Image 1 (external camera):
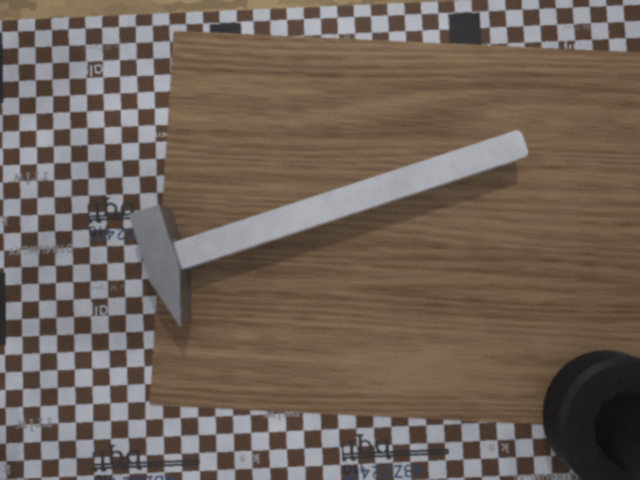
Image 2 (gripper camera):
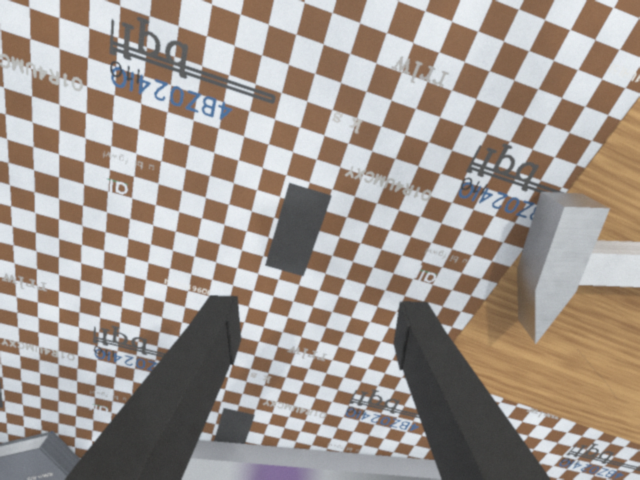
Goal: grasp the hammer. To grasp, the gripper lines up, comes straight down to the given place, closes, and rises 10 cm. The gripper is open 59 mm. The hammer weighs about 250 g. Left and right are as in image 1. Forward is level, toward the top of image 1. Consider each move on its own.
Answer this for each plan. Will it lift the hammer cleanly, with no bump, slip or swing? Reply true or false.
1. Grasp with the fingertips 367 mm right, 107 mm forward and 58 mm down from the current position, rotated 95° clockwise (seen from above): false
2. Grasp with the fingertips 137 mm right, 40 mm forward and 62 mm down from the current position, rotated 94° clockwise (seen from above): true
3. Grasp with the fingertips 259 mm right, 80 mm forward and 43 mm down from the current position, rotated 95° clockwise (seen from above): false
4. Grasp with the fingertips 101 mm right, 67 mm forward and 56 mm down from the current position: true
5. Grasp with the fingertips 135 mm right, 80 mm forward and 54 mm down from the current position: false
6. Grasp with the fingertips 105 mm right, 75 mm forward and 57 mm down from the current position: true
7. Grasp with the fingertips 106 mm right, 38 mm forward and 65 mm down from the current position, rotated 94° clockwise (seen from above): false
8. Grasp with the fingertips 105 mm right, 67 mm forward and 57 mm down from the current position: true
